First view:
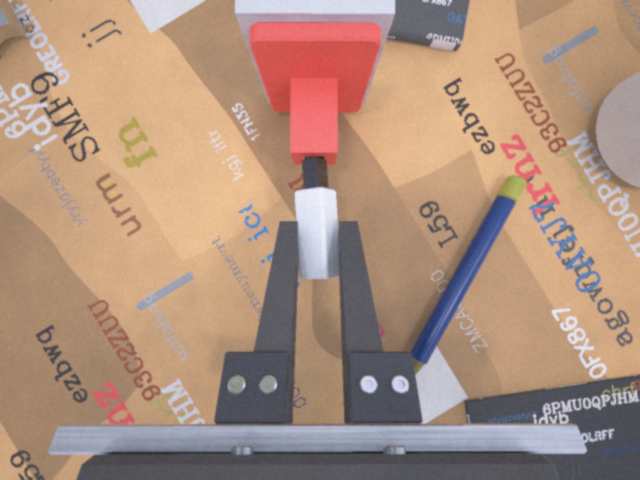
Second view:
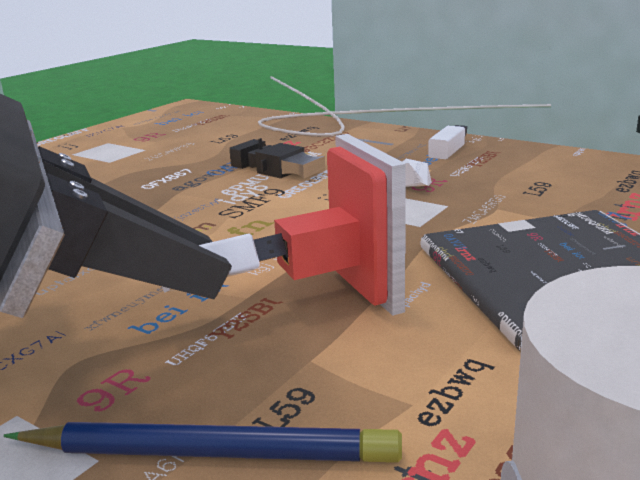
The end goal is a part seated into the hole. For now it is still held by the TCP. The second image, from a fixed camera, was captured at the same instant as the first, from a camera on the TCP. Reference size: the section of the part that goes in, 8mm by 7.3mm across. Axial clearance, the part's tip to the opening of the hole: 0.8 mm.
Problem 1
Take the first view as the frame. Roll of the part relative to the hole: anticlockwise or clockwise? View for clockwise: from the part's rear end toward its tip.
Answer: anticlockwise

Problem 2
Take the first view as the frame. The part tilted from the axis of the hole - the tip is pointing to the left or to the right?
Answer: left

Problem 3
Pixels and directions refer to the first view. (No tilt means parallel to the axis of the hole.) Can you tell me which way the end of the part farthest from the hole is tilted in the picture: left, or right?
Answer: Right

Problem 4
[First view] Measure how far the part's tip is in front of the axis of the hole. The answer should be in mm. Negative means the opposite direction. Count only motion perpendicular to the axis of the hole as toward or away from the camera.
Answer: 2.0

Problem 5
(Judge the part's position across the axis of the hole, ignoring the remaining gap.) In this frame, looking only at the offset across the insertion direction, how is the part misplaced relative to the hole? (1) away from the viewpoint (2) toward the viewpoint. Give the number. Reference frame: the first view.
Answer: 2
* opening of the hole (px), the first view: [314, 159]
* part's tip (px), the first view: [313, 159]
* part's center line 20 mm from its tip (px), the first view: [316, 211]
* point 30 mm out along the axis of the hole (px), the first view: [314, 236]
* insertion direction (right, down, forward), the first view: [0.00, -1.00, 0.01]
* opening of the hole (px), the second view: [283, 249]
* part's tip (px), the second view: [281, 244]
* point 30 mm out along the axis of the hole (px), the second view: [205, 266]
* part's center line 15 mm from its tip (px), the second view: [243, 254]
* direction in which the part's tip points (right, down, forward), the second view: [0.89, -0.22, 0.41]
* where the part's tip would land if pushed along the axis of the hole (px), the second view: [283, 244]
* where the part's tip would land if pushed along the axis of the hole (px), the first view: [313, 157]

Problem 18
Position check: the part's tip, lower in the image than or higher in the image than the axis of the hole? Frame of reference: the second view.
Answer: higher

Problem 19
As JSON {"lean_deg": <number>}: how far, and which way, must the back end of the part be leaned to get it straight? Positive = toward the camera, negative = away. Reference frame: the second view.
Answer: {"lean_deg": -3}
